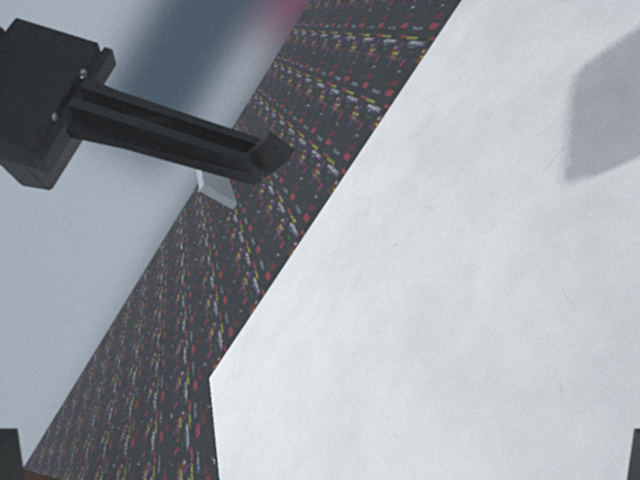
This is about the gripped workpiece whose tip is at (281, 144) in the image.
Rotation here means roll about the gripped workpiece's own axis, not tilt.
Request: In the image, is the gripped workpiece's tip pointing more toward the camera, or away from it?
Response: toward
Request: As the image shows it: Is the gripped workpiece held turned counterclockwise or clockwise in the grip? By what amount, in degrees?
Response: clockwise, 6°
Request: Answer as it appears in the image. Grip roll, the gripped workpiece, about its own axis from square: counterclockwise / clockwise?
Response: clockwise
